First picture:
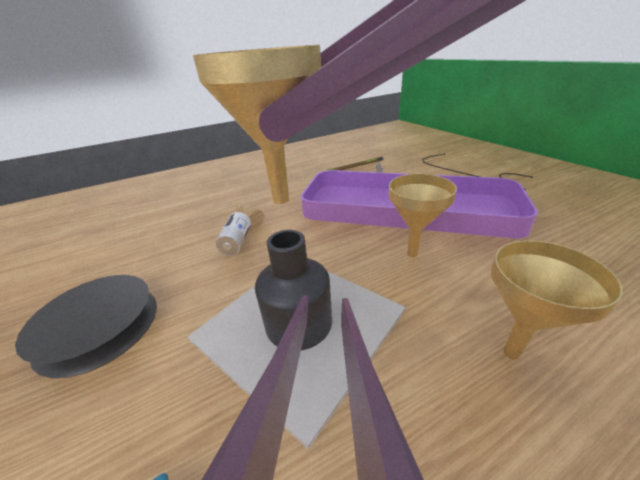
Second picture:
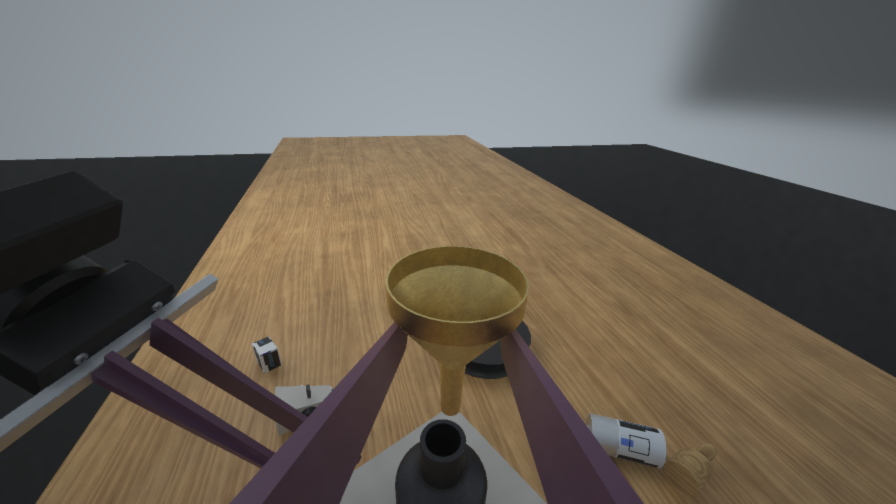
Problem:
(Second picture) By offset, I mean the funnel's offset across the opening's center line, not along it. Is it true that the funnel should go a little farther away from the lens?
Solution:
Yes
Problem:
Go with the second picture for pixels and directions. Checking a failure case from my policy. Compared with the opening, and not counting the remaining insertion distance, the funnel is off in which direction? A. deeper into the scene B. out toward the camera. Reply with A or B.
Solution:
B
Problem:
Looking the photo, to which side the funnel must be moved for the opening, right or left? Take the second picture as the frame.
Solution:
Left
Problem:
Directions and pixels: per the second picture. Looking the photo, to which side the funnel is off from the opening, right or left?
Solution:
Right
